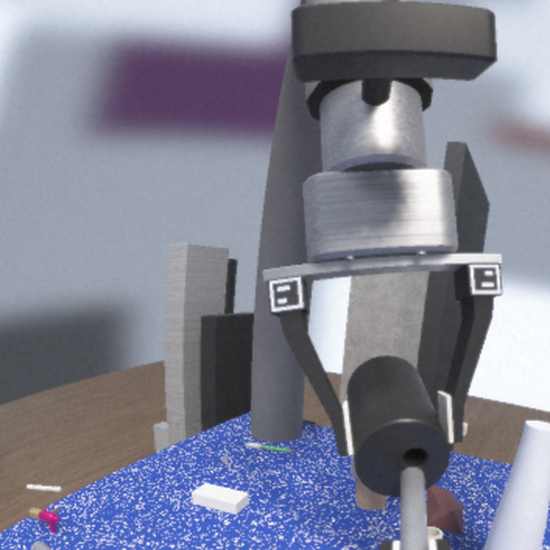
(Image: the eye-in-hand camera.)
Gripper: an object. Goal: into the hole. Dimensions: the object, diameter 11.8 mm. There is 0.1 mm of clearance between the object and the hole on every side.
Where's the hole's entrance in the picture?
(415, 459)

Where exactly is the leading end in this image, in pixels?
(412, 476)

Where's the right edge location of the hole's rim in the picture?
(426, 456)

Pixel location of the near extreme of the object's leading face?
(409, 467)

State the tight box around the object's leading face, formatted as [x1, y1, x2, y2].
[400, 467, 423, 485]

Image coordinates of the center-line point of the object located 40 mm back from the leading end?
(414, 533)

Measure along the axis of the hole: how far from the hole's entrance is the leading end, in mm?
6.8 mm

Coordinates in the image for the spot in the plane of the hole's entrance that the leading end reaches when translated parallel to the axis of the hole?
(410, 468)

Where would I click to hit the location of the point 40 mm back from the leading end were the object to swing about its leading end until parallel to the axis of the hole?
(428, 533)

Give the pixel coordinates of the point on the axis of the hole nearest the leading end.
(418, 467)

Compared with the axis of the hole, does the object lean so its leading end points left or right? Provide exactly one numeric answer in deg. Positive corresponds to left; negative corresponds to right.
-8

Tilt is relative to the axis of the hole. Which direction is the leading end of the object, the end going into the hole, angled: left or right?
right

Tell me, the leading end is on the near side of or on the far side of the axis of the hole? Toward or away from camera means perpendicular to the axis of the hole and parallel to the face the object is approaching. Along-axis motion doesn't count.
Far side

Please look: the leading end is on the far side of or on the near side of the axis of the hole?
Far side

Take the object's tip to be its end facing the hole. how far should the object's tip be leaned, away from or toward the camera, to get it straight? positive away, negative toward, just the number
-3°

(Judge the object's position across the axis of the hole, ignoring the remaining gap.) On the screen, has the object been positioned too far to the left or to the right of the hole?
It has been positioned too far to the left.
